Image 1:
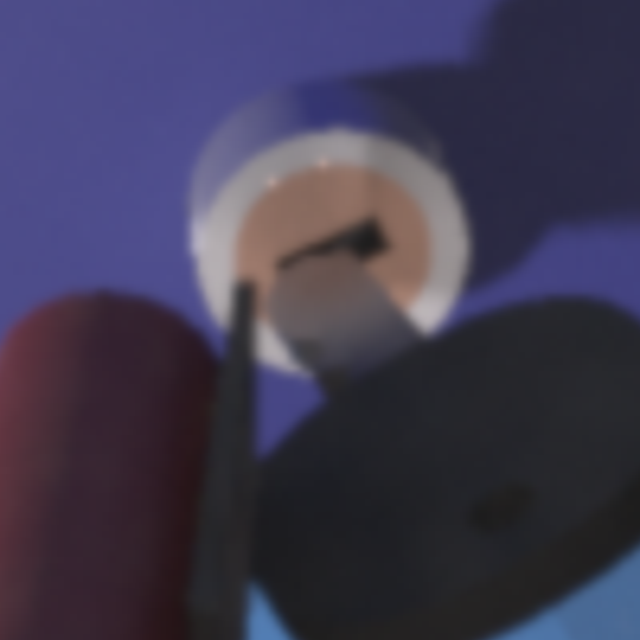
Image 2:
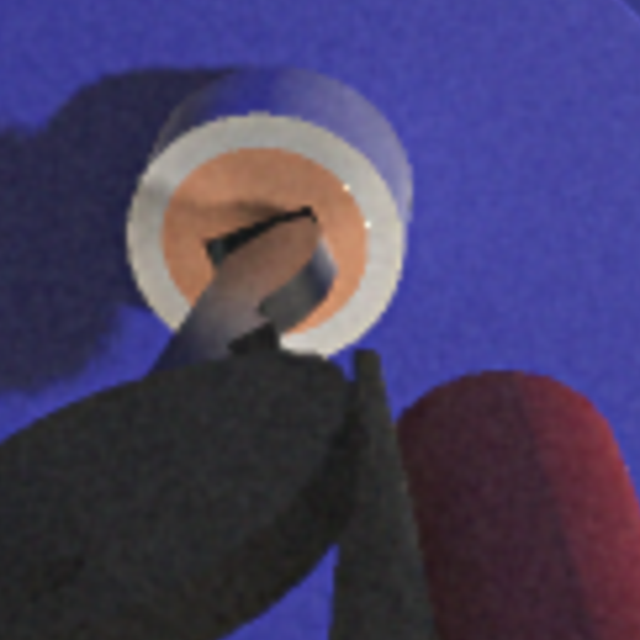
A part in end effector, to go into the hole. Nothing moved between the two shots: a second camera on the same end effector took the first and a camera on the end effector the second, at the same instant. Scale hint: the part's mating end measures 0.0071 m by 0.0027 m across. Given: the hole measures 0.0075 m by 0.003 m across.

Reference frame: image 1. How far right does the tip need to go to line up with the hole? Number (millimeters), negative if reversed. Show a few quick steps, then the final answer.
Tip at (299, 282), hole at (333, 255)
Gap along the axis ≈ 1.4 mm
Pushed straight in, it lands at (297, 272)
Its miss has a component of 38.9 px left
Scale that way ≈ 15.34 px/mm
Offset = 38.9 / 15.34 = 2.5 mm
So: 2.5
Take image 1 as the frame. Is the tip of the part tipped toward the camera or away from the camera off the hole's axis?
Away
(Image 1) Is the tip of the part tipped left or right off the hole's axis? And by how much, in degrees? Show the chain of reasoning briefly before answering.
Tip at (299, 282)
30 mm back along its center line: (453, 461)
If it were straight, that would be at (351, 515)
The difference has a component of 111.5 px right
At about 17.78 px/mm, that's 111.5 / 17.78 = 6.3 mm
Its tail end leans asin(6.3 / 30) = 12° that way, so its tip points left
So: Left, 12 degrees
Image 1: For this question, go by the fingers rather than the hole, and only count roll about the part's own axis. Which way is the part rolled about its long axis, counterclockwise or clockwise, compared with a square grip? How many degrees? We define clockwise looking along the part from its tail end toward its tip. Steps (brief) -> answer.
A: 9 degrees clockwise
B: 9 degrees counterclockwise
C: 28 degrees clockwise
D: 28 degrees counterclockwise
Across its tip, its midline runs from (285, 290) to (313, 273)
Square in the fingers, that would run from (283, 283) to (315, 280)
So it's rolled about 28° counterclockwise
So: D
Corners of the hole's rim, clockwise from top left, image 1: (271, 262), (374, 212), (394, 249), (292, 298)
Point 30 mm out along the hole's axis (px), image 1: (390, 483)
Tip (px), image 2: (300, 239)
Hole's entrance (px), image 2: (264, 243)
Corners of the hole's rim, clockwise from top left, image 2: (201, 241), (310, 204), (328, 245), (219, 281)
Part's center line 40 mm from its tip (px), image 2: (64, 607)
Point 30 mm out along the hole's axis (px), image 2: (201, 473)
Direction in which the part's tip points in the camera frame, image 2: [0.30, -0.60, 0.74]
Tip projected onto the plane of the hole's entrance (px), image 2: (302, 230)
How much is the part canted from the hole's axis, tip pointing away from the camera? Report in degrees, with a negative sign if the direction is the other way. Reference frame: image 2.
-7
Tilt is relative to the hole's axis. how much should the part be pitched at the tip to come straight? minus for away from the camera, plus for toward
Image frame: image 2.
-7°
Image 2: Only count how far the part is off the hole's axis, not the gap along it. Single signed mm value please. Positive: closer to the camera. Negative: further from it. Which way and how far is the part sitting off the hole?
1.5
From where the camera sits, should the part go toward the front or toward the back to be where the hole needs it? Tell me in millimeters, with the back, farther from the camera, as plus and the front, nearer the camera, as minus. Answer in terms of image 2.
+1.5 mm
